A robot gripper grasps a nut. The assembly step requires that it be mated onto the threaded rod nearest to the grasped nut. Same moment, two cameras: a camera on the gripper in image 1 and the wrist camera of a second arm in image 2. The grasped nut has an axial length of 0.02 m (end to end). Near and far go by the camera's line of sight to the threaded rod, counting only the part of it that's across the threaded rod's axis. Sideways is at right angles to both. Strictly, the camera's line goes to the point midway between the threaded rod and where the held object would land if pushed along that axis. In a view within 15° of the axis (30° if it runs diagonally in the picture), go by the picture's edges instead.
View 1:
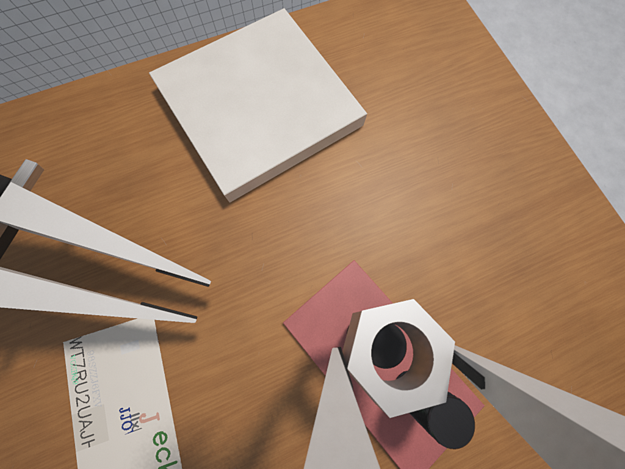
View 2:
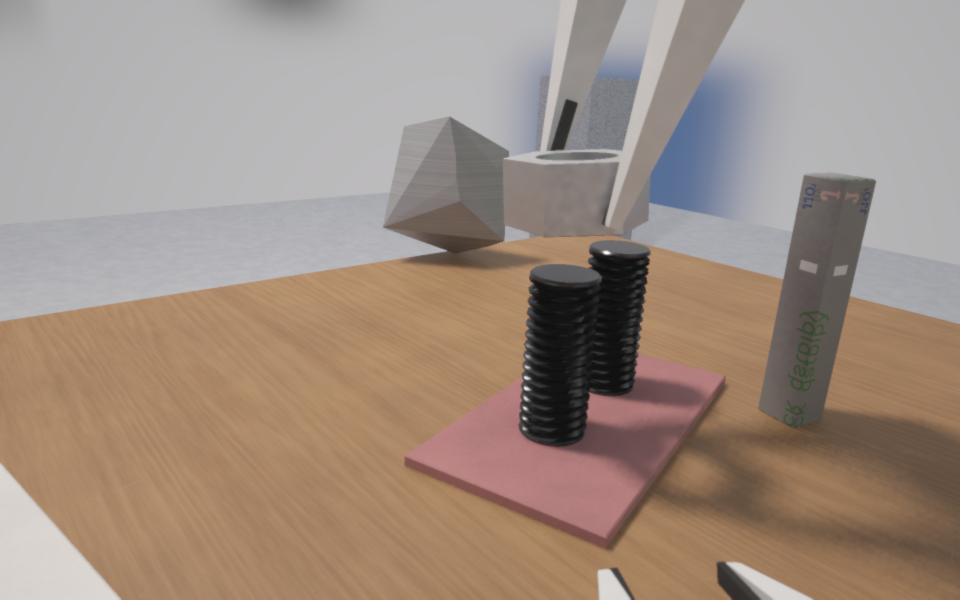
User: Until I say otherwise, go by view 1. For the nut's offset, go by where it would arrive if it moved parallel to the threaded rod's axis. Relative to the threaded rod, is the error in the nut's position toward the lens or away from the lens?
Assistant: Toward the lens

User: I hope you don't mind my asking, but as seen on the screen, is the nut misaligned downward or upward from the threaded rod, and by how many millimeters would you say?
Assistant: Downward, 2.1 mm

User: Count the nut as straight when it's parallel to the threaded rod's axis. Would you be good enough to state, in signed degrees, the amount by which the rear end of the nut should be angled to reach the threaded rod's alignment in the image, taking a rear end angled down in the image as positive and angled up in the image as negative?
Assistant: +5°

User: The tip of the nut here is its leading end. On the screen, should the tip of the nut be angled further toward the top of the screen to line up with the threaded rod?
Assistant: Yes

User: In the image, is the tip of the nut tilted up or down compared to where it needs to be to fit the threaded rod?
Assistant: down
